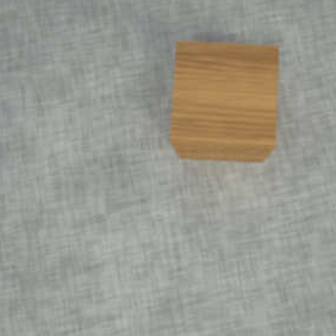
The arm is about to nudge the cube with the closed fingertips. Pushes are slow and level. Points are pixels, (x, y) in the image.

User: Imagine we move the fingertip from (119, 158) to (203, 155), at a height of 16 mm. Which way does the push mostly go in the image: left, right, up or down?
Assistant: right

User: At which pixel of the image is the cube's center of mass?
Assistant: (224, 108)

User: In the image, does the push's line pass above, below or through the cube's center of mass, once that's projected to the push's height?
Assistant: Below it

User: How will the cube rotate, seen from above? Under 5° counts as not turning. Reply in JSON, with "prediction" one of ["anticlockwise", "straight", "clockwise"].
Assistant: {"prediction": "anticlockwise"}
